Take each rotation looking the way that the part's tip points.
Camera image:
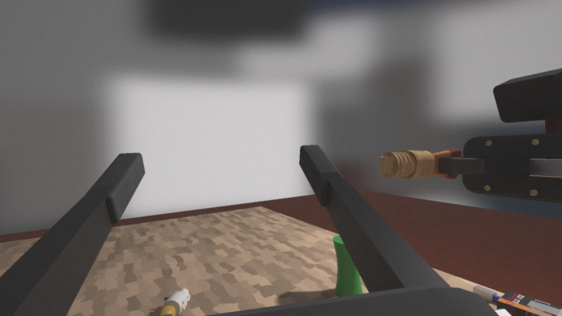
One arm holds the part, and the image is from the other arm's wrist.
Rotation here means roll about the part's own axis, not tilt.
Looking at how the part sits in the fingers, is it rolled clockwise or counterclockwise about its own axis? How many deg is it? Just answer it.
9° counterclockwise
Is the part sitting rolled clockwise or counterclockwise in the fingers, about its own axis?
counterclockwise
